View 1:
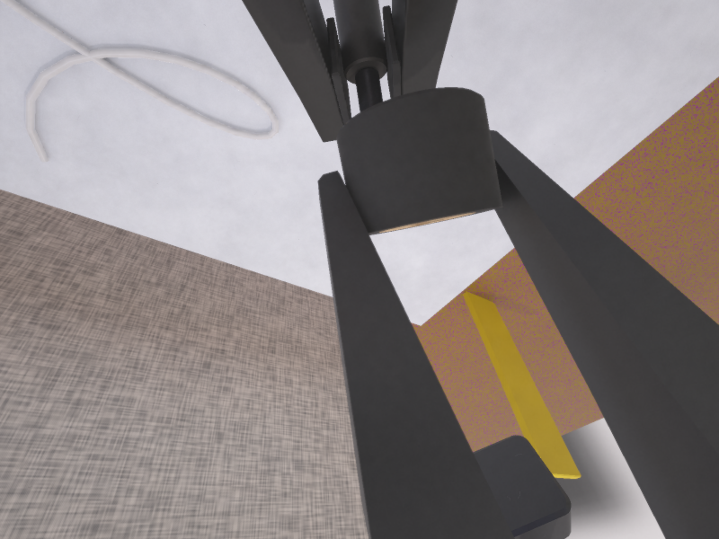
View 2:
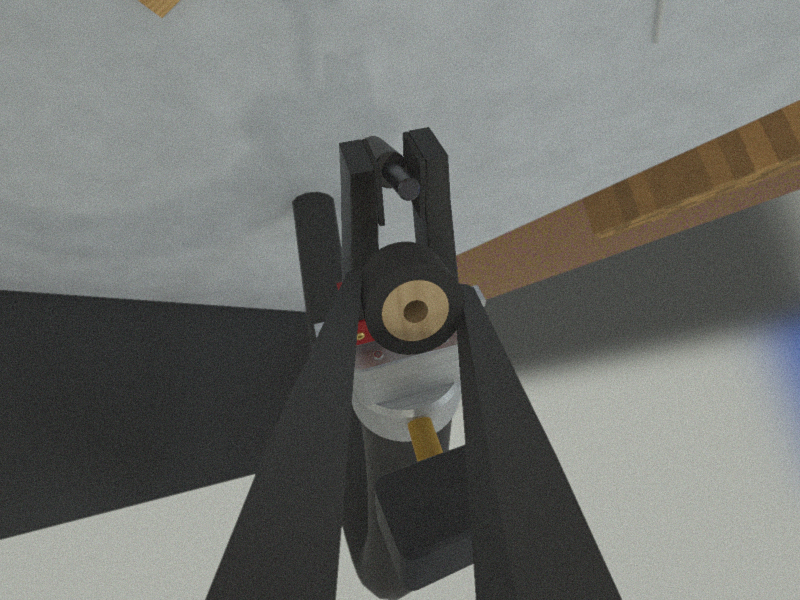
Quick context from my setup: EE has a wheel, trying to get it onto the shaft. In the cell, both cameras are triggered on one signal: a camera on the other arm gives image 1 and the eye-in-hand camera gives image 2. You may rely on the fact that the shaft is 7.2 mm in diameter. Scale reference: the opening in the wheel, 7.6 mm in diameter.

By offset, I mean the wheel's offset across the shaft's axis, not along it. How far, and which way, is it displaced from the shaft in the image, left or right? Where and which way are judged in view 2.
3 mm left
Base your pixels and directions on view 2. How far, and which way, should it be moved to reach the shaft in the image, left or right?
3 mm right
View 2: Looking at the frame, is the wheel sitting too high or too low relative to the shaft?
Too low
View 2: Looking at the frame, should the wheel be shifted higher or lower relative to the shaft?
Higher
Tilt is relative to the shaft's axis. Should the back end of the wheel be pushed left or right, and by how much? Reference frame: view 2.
Right, 3°
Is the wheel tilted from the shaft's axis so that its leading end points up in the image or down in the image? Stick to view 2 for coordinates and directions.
down
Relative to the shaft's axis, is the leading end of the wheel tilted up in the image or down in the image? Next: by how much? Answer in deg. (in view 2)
down, 4°
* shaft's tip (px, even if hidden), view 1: (379, 161)
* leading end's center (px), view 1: (407, 121)
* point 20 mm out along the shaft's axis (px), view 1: (389, 227)
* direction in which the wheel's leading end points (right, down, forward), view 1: [-0.20, -0.98, -0.06]
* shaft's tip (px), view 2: (409, 190)
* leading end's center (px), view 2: (402, 283)
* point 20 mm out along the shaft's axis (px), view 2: (428, 209)
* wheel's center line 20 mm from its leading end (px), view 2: (414, 309)
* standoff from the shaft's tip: 3 mm
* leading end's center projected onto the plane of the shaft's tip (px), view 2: (400, 279)
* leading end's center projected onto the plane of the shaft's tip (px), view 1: (405, 109)
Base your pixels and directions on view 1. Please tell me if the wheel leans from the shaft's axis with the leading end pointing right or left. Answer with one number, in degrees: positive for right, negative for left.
-2
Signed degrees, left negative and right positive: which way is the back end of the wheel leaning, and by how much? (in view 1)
+2°
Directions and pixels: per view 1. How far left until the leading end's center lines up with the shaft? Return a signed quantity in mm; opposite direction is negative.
8
